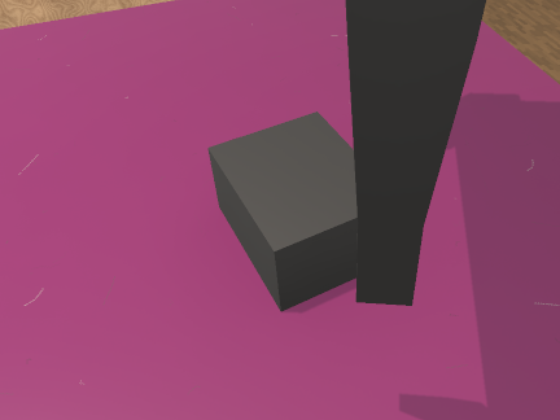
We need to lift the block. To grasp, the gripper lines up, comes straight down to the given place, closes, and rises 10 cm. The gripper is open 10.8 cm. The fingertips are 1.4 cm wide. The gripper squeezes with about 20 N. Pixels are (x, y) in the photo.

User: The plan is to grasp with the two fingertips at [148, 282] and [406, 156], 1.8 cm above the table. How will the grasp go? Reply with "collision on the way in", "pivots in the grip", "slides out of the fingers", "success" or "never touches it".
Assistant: success
